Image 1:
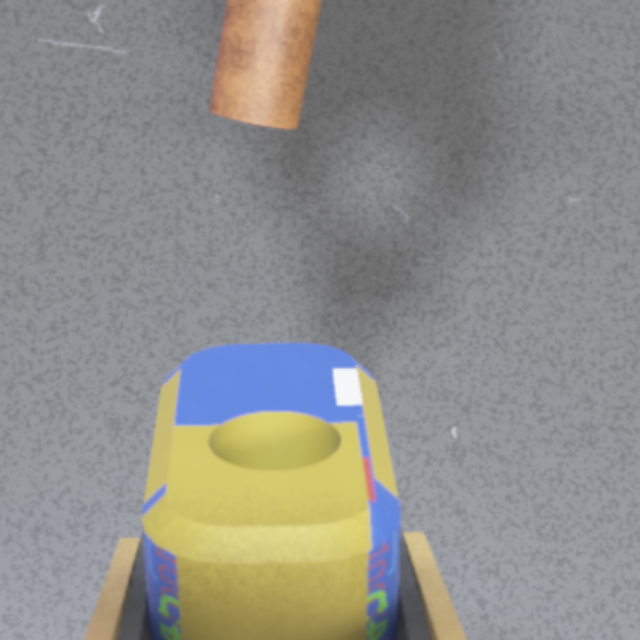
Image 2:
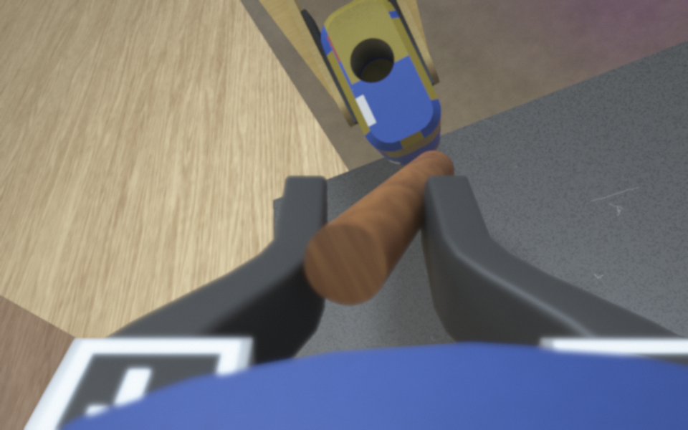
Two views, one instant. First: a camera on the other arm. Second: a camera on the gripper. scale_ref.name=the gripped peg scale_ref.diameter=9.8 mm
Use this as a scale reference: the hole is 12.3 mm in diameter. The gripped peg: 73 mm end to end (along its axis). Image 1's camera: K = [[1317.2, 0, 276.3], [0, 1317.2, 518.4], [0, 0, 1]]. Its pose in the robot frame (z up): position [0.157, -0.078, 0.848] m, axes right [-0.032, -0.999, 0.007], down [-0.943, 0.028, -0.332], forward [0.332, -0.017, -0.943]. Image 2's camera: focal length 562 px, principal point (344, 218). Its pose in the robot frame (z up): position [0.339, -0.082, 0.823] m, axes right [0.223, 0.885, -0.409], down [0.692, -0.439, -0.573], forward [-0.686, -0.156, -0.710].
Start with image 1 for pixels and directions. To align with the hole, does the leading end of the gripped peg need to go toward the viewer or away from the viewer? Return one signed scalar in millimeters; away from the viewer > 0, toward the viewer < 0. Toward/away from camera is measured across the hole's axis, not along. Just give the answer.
-36.2
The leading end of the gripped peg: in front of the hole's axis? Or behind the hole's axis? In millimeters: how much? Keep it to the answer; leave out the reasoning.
behind, 36.2 mm
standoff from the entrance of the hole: 20.9 mm
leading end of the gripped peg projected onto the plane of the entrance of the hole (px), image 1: (257, 301)
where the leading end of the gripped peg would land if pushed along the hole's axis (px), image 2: (434, 176)
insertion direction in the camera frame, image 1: [0.02, 0.87, 0.50]
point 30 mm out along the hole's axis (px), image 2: (356, 25)
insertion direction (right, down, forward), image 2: [0.17, -0.02, 0.99]
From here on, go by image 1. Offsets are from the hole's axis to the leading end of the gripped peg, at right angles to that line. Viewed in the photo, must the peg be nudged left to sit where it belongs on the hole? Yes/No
No
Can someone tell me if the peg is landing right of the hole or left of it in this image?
It's landing left of it.
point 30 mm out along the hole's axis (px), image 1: (268, 109)
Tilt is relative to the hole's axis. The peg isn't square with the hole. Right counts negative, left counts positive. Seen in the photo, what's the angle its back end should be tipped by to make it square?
12°
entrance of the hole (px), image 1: (274, 439)
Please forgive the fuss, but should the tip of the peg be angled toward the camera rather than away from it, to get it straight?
No
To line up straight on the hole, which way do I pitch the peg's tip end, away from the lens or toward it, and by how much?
Away from the lens, 8°
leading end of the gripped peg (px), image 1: (253, 119)
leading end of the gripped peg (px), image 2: (433, 171)
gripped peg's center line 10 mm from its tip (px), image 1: (270, 22)
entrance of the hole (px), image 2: (372, 60)
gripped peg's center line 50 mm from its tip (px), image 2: (387, 220)
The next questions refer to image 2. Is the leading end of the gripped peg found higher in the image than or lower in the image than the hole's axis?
lower
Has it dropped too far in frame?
Yes
